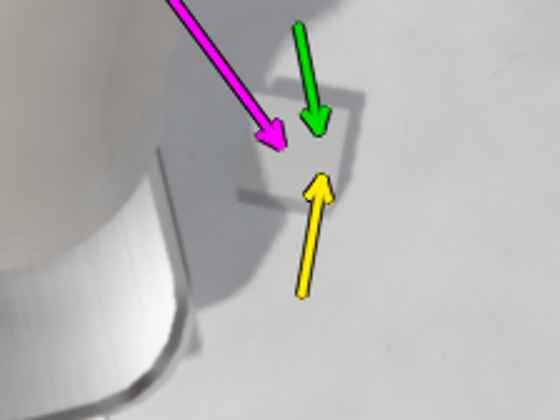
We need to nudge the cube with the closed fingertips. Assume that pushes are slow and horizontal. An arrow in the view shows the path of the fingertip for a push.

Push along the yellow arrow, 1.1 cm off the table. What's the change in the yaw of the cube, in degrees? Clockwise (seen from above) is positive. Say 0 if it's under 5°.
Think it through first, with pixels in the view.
The push goes from [301, 294] to [321, 178].
In the view, it goes mostly up.
The center of mass is at [292, 157].
The push's line passes right of the center of mass.
Pushing up, right of the center of mass, turns it counterclockwise.
Answer: -25
